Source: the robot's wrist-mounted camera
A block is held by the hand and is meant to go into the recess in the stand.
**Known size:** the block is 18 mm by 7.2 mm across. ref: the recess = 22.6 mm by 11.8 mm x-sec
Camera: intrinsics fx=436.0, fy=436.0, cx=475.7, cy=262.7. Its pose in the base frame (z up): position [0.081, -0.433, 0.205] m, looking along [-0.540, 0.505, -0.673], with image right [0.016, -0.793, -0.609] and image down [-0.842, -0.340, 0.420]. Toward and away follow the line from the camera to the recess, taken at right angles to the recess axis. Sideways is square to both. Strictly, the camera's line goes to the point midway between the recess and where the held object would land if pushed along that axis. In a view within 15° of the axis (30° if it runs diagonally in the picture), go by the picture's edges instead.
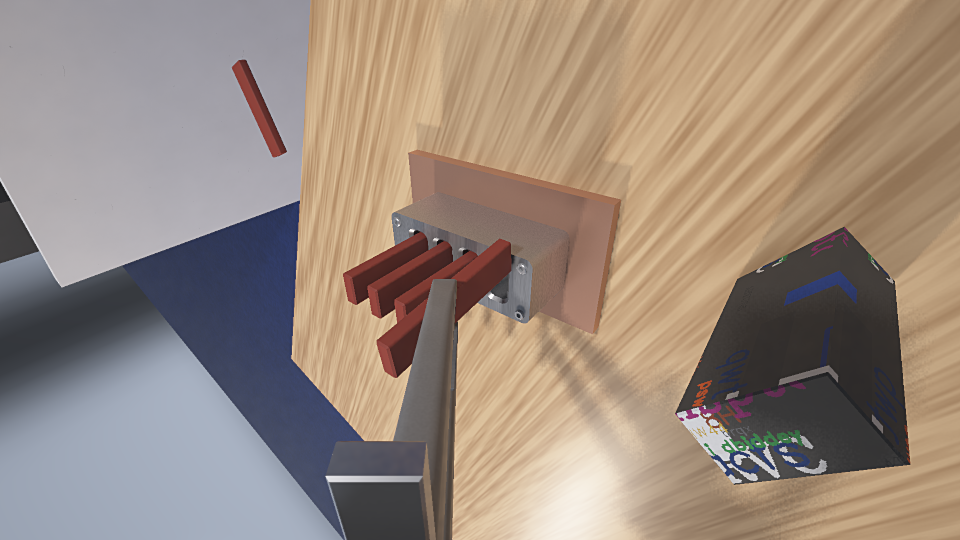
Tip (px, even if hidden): (506, 254)
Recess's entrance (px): (496, 281)
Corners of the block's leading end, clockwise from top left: (500, 239), (510, 242), (511, 269), (501, 265)
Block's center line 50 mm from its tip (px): (439, 312)
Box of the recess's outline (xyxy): [487, 259, 506, 302]
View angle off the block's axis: 48°
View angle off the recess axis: 47°
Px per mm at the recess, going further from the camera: 1.3
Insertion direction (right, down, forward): [0.61, -0.42, 0.67]
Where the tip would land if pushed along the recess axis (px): (508, 252)
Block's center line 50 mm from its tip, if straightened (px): (438, 303)
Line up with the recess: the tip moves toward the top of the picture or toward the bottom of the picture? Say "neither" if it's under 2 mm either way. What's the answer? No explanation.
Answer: Down
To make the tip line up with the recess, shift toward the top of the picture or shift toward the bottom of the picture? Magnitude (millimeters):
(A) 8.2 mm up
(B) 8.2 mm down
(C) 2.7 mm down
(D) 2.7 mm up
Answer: B
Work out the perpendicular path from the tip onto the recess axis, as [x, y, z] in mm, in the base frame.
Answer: [-19.9, 5.9, 0.0]
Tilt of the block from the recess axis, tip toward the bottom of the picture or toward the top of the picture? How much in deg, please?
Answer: Up, 4°
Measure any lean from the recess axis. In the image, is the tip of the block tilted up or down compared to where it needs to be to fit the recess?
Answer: up
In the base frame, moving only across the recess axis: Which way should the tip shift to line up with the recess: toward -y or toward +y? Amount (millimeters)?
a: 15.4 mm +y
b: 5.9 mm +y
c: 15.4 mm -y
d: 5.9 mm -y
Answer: b
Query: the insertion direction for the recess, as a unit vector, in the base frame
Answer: [0.00, 0.00, -1.00]
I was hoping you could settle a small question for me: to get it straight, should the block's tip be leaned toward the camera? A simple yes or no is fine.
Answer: No
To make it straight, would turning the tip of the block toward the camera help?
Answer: No
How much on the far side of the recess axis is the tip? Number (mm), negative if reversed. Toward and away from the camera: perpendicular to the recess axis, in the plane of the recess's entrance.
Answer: -19.1
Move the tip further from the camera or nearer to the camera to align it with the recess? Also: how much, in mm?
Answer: Further, 19.1 mm
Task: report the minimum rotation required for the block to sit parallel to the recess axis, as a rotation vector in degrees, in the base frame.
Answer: [0, 6, 0]
